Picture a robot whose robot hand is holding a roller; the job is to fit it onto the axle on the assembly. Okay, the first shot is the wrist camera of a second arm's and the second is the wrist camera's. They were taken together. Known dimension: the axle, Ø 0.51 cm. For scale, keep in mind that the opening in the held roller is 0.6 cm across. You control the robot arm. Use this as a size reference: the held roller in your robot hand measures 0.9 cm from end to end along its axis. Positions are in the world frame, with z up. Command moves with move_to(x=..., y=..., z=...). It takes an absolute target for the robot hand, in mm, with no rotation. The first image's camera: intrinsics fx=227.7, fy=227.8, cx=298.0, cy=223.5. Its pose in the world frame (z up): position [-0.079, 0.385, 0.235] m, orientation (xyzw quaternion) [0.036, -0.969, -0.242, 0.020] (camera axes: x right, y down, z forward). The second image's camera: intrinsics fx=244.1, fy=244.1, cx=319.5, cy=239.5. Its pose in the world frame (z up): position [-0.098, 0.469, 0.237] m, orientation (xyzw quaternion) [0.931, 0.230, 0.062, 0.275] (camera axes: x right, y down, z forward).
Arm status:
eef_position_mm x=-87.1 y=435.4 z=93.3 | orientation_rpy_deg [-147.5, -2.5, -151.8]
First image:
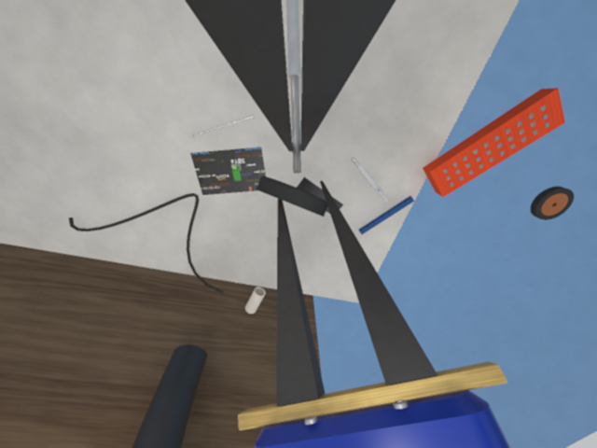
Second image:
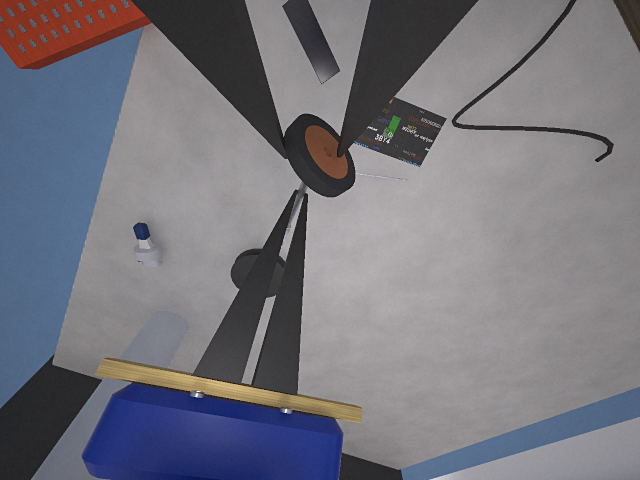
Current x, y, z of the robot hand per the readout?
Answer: x=-87.1 y=435.4 z=93.3
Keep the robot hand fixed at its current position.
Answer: move_to(x=-87.1, y=435.4, z=93.3)
